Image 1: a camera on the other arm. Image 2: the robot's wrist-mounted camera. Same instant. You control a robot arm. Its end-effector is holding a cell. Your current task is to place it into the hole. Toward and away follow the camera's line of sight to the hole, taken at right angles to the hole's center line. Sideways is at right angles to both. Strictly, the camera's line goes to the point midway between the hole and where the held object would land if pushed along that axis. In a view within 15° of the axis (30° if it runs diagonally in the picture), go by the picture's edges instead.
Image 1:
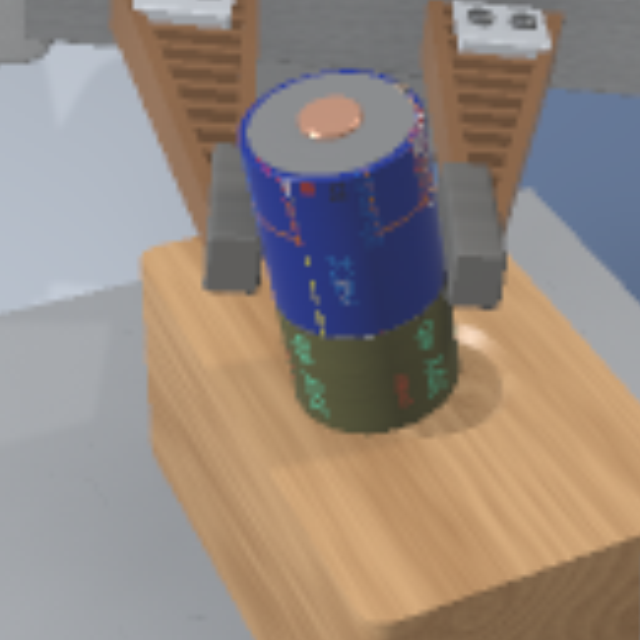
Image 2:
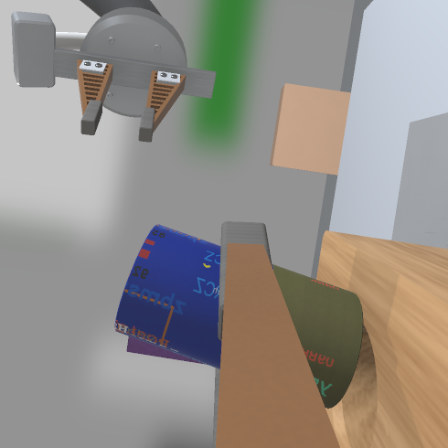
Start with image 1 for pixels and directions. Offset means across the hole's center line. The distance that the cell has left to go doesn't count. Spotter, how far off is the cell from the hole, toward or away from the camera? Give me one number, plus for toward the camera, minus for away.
+4.8 mm
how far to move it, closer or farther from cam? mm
farther, 4.8 mm
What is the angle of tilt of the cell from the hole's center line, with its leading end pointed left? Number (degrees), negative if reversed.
-9
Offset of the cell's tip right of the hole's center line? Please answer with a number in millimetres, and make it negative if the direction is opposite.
-6.7
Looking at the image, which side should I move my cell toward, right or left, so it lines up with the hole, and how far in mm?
Right, 6.7 mm
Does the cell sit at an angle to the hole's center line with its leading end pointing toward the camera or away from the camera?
Away
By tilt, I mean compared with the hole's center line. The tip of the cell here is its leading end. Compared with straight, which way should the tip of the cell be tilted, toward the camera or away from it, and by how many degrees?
Toward the camera, 6°
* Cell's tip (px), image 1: [377, 375]
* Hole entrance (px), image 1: [420, 374]
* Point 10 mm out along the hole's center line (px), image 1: [422, 325]
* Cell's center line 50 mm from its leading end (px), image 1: [331, 122]
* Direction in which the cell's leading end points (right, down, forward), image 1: [0.04, 0.77, 0.64]
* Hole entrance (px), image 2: [351, 387]
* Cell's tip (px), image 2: [339, 347]
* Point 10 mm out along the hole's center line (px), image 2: [307, 380]
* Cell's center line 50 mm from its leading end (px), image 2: [137, 275]
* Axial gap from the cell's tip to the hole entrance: 3.5 mm
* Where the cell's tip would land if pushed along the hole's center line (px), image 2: [354, 350]
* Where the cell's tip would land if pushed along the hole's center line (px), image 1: [377, 392]
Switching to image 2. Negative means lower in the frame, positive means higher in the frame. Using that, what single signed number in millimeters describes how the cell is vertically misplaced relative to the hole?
+8.0 mm
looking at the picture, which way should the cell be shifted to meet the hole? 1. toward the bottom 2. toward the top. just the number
1
